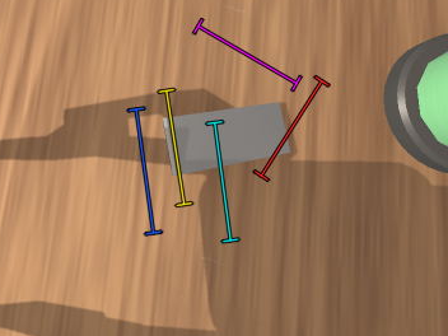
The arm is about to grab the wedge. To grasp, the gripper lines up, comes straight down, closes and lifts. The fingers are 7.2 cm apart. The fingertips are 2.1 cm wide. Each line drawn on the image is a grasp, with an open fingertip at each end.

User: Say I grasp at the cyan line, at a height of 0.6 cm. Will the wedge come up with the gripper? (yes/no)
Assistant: no
